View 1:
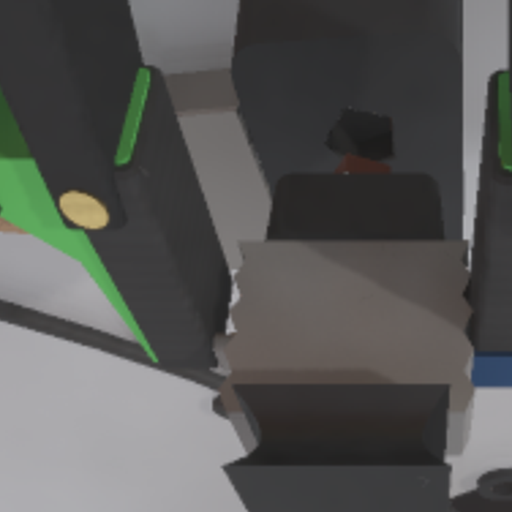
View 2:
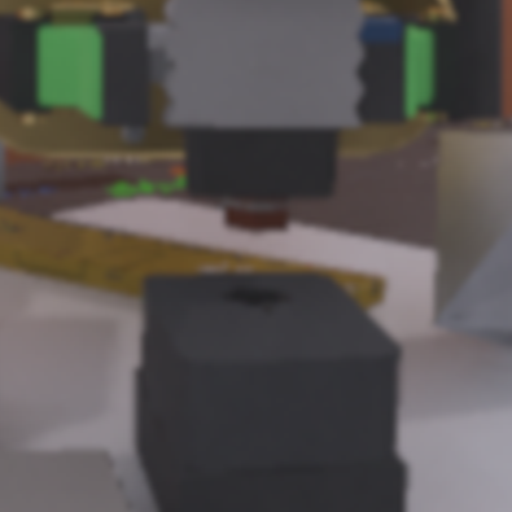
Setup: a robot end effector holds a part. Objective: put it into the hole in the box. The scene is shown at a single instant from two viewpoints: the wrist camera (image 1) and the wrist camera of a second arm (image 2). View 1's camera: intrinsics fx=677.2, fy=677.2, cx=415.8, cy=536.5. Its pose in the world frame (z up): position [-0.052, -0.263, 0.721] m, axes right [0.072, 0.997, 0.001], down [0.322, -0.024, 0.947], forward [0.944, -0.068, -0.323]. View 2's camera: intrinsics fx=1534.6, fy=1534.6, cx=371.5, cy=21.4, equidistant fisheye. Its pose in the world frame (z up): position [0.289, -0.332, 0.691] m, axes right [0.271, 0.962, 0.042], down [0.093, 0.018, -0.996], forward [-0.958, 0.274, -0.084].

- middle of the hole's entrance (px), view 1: (362, 140)
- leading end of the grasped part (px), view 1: (361, 183)
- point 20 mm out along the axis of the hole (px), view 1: (359, 234)
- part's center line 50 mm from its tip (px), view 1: (349, 456)
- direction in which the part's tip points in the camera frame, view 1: [0.00, -0.93, 0.38]
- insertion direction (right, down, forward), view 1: [0.00, -0.95, 0.32]
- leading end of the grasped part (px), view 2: (258, 228)
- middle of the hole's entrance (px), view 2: (256, 296)
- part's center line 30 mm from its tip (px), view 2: (262, 56)
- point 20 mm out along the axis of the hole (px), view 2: (260, 184)
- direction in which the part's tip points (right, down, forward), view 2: [-0.03, 1.00, 0.03]
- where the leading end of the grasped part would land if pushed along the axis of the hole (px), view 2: (256, 293)
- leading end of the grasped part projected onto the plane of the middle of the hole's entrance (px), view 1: (363, 129)
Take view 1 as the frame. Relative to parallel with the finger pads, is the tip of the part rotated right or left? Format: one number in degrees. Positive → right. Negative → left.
-1
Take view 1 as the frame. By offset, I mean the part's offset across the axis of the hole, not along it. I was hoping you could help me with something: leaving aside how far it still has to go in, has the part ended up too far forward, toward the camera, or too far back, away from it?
forward
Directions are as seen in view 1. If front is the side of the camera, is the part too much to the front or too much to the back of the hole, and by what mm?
Too much to the front, 2.2 mm.
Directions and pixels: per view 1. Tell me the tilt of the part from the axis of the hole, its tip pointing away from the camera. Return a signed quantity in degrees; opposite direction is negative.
3
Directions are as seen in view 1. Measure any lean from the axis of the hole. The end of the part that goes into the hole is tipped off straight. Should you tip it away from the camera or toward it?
toward
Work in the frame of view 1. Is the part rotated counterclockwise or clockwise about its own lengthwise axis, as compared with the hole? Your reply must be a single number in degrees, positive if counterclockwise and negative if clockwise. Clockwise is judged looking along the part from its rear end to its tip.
-4
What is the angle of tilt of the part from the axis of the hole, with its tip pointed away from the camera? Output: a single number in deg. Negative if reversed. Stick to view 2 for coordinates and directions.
-3
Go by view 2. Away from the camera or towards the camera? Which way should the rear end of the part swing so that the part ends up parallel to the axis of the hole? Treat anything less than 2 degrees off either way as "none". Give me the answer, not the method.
towards
